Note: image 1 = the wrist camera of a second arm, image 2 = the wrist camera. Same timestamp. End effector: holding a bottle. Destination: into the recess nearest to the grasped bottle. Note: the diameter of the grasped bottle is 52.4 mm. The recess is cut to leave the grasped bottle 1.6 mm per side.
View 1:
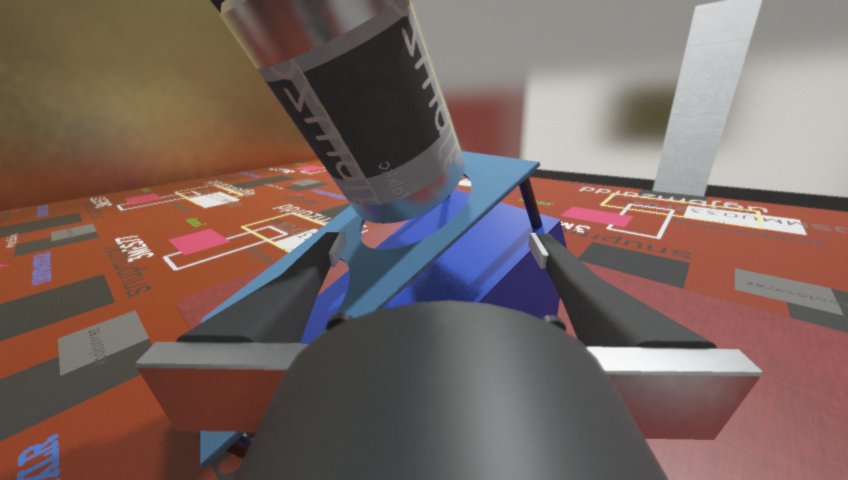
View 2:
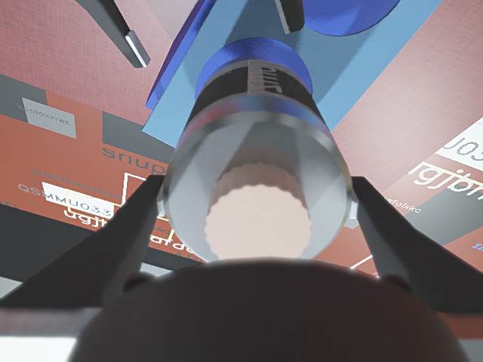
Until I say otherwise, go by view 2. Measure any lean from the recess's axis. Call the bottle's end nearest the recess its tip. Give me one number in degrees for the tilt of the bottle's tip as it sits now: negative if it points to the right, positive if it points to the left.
-4°

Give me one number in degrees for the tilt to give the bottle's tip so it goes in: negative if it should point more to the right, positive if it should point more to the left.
+4°

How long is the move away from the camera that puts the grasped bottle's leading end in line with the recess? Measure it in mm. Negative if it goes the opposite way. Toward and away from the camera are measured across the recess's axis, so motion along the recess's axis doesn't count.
-3

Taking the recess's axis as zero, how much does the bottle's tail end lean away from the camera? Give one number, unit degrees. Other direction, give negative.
-6

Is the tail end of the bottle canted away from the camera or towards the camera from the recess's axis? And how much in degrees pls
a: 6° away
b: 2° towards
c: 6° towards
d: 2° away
c

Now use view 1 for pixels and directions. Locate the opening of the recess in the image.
[412, 205]

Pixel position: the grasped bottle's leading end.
[408, 184]

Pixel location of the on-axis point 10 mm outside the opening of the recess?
[402, 187]

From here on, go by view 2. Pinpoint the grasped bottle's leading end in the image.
[253, 113]

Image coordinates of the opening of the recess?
[254, 98]

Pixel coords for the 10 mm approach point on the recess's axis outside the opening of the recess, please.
[256, 106]

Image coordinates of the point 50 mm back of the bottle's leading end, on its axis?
[255, 160]

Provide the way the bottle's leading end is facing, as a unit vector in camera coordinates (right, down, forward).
[0.02, -0.47, 0.88]

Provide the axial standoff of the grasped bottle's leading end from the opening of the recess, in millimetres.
9 mm

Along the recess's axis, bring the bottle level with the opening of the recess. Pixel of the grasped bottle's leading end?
[251, 106]

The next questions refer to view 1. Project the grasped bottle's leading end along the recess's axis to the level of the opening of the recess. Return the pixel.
[417, 199]
